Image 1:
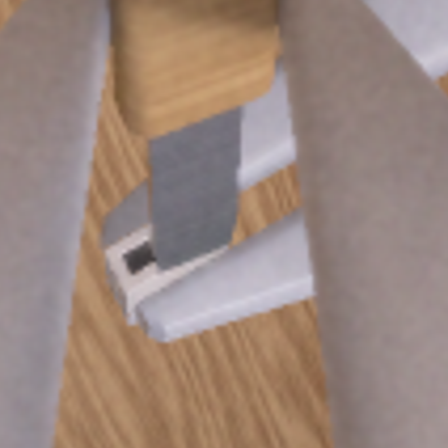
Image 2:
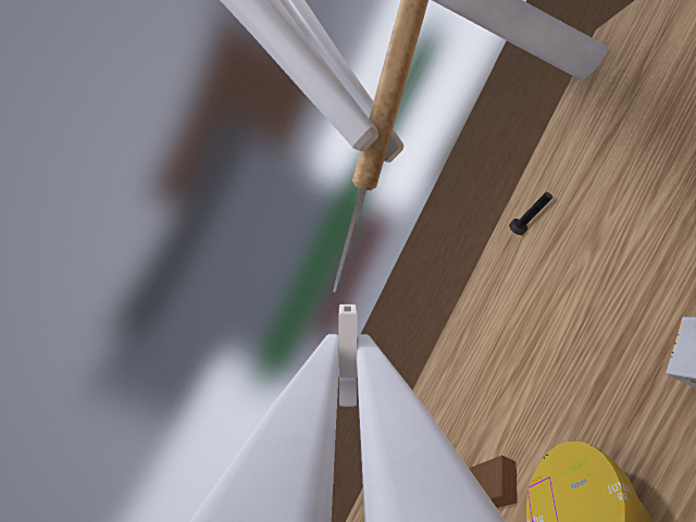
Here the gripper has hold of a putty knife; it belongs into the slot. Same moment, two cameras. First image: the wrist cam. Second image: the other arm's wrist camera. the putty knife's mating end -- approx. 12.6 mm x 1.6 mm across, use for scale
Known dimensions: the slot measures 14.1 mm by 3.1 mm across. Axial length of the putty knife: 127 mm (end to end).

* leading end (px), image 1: [193, 257]
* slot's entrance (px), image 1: [167, 240]
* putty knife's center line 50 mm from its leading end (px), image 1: [194, 67]
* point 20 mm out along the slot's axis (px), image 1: [168, 216]
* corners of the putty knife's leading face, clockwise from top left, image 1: [157, 269], [227, 240], [230, 245], [159, 274]
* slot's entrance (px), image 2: [348, 308]
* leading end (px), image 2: [336, 288]
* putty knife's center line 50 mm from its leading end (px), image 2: [367, 173]
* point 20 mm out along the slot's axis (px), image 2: [348, 262]
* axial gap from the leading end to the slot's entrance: 9 mm
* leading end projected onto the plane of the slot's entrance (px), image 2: [336, 308]
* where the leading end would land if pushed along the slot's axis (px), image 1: [192, 266]
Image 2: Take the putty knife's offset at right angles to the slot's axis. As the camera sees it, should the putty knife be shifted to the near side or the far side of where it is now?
the far side
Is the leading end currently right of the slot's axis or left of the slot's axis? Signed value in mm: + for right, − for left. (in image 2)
-5
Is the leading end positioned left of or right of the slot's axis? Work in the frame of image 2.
left
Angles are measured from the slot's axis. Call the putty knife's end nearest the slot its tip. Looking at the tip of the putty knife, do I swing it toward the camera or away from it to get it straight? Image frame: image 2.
Toward
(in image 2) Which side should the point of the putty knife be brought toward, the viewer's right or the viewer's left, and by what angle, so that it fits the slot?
The viewer's right, 15.0°
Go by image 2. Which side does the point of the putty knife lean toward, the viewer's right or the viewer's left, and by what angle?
The viewer's left, 15.0°
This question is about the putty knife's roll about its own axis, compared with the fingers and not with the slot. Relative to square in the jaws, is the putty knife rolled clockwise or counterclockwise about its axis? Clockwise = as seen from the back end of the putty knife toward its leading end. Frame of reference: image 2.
counterclockwise
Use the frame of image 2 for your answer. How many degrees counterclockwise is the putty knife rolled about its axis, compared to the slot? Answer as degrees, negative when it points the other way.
-7.0
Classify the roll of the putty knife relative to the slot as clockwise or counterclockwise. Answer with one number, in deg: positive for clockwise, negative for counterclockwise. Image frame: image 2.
7.0
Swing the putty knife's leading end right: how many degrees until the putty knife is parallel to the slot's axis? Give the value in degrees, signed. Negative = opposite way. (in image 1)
-1.0
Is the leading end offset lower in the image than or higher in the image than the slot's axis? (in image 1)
lower
